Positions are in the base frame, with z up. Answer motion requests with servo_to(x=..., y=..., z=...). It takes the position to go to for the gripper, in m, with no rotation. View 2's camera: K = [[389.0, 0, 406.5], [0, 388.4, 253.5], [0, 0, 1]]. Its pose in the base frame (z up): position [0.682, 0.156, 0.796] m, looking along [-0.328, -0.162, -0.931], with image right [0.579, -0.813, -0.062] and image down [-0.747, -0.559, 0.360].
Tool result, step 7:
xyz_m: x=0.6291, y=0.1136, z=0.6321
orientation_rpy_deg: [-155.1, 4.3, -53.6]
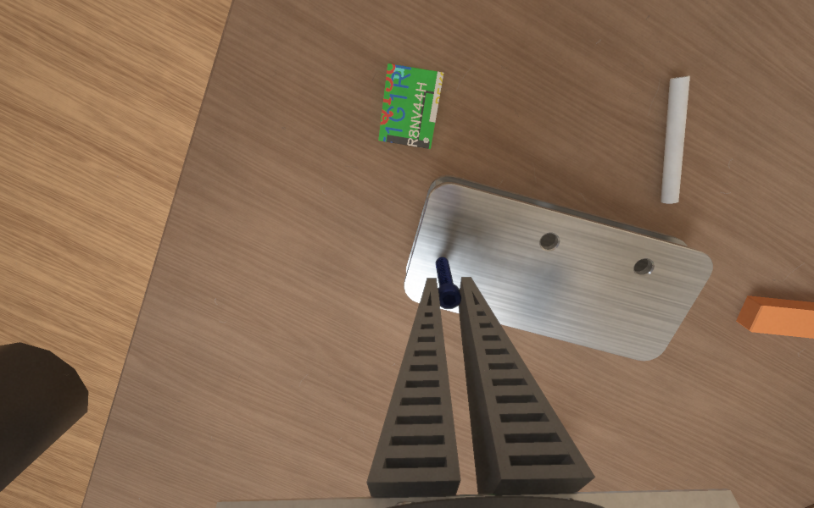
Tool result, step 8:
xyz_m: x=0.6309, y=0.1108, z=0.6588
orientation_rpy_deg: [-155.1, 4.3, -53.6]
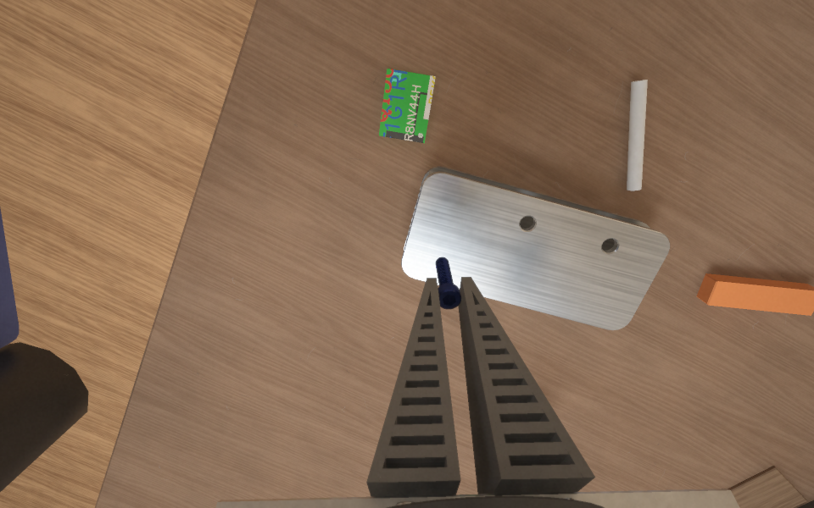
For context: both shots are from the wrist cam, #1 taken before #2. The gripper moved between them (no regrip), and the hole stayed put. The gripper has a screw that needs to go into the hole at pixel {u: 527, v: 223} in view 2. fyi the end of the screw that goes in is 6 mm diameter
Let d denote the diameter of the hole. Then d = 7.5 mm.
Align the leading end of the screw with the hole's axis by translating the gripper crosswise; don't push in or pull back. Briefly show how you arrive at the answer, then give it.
Now at x=0.6309, y=0.1108, z=0.6588
Move by x=0.0331, y=-0.0289, z=0.0000
x: 0.6309 + 0.0331 = 0.6640
y: 0.1108 - 0.0289 = 0.0819
z: 0.6588 + 0.0000 = 0.6588
Answer: servo_to(x=0.6640, y=0.0819, z=0.6588)
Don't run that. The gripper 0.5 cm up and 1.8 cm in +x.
servo_to(x=0.6489, y=0.1108, z=0.6638)
